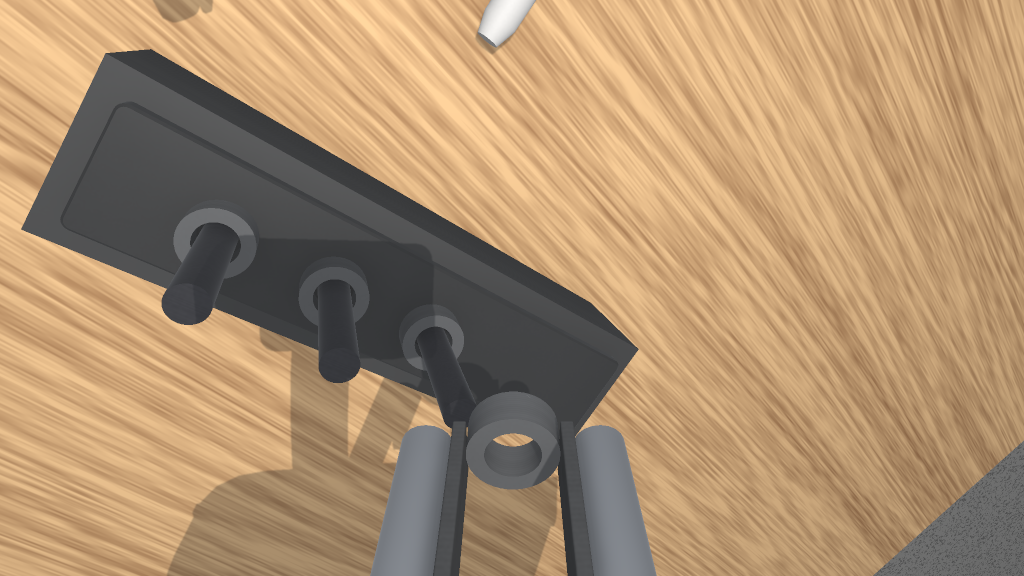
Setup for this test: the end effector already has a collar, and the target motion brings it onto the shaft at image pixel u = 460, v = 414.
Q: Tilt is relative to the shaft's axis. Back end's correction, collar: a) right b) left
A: a
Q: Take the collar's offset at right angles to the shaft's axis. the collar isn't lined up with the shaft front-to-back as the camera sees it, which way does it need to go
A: back, away from the camera
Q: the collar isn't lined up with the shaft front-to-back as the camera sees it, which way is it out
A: forward, toward the camera
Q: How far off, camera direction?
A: 6.7 mm too close to the camera.
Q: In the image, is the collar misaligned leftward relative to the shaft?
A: No
